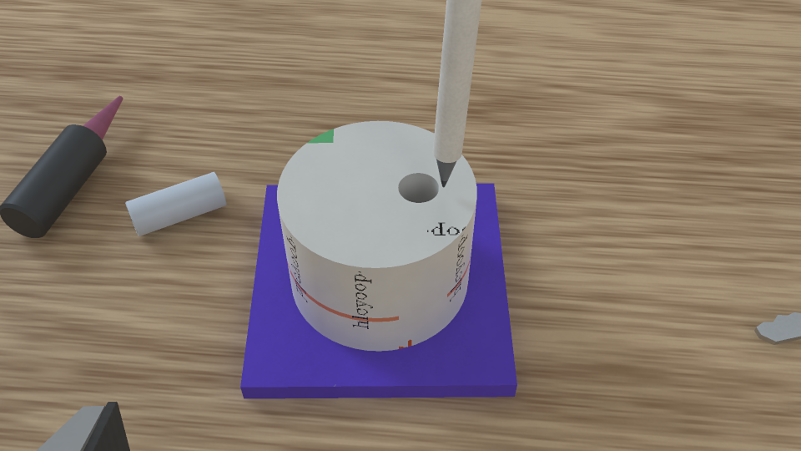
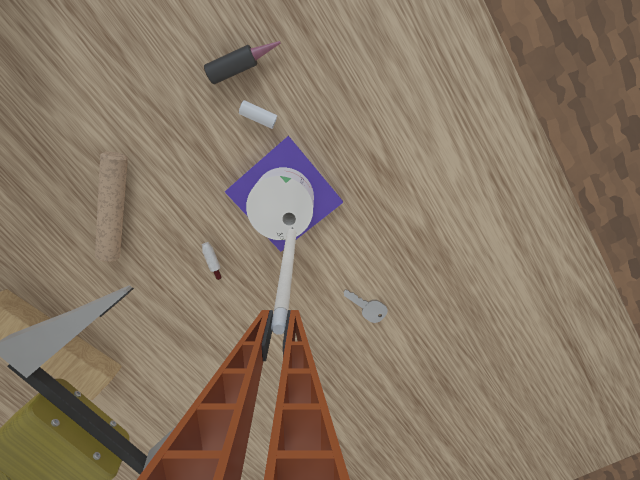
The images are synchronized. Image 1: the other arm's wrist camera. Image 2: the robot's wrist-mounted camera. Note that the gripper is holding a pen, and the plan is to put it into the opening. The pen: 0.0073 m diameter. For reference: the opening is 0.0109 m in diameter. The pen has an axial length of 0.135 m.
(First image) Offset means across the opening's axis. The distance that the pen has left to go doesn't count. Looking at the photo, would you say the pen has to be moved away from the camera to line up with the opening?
Yes
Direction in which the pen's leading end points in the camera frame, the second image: [-0.02, -0.37, 0.93]
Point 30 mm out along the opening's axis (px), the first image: (420, 101)
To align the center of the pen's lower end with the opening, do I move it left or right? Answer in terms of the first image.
Left
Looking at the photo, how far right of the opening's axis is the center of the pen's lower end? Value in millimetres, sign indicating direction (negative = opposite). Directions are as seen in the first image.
6.6
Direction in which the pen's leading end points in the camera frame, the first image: [-0.03, 0.65, 0.76]
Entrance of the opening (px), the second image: (289, 219)
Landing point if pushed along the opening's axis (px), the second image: (292, 226)
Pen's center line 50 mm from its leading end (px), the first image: (461, 27)
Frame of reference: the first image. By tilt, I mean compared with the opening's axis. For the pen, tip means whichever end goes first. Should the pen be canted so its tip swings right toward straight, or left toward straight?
Right
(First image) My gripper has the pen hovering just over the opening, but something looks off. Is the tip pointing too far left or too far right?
Too far left.
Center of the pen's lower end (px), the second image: (292, 227)
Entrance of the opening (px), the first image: (418, 187)
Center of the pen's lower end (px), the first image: (443, 186)
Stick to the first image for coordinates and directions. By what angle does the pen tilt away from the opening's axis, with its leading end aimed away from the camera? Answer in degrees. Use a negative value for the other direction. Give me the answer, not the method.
-0.2
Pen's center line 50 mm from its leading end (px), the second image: (288, 253)
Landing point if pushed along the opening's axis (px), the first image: (443, 193)
